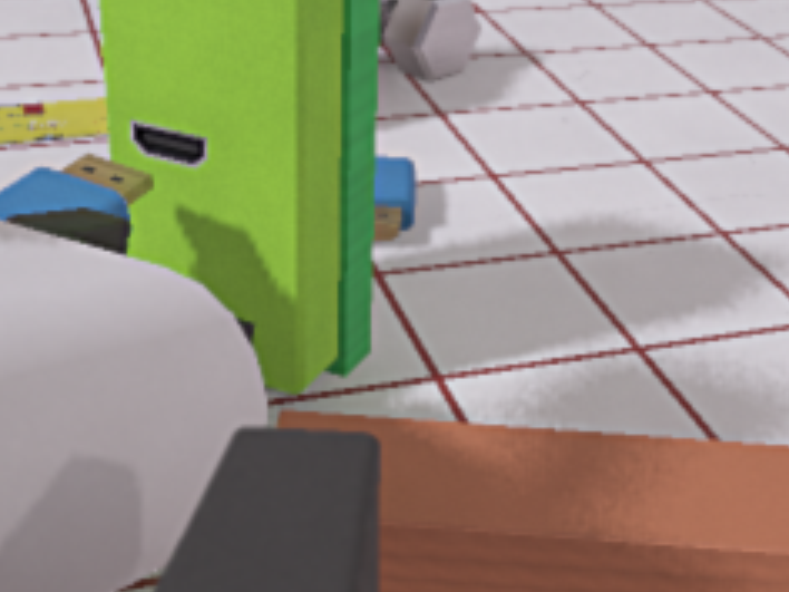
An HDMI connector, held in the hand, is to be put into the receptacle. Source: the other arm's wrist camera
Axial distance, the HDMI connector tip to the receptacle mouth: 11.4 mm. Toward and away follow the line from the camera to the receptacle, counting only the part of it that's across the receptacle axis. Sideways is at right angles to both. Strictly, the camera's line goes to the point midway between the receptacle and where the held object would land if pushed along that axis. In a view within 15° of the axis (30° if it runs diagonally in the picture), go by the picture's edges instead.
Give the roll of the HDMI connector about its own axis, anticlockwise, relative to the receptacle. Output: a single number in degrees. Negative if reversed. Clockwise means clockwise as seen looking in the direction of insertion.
-0.2
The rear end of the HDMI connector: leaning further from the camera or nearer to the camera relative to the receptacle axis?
Further
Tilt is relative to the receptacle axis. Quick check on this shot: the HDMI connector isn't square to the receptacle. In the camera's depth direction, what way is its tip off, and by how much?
Toward the camera, 9.7°
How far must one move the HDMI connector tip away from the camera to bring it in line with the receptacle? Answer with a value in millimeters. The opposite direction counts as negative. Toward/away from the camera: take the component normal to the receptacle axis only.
-1.9
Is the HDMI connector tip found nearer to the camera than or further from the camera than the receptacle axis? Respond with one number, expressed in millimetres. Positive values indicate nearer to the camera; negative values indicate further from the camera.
-1.9
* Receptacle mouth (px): (168, 145)
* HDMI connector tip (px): (122, 174)
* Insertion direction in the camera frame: [0.40, -0.39, 0.83]
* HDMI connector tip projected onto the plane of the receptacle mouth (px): (162, 150)
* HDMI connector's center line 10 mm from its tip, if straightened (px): (84, 196)
